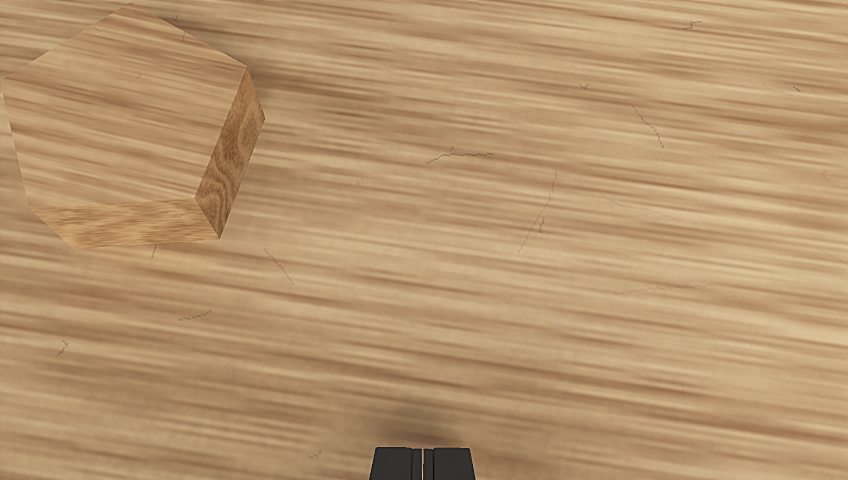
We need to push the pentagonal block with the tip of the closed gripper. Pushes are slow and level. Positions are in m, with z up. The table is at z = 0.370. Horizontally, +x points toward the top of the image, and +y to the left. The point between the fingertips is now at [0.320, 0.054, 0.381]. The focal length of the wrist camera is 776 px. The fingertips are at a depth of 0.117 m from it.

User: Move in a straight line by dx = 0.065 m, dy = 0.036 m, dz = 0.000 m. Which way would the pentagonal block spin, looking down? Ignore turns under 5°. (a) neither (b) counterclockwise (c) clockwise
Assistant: b

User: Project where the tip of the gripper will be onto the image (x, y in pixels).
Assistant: [223, 109]

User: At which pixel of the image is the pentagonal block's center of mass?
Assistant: [137, 133]

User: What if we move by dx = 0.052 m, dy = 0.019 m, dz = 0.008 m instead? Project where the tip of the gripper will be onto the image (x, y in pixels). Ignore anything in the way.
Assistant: [311, 150]
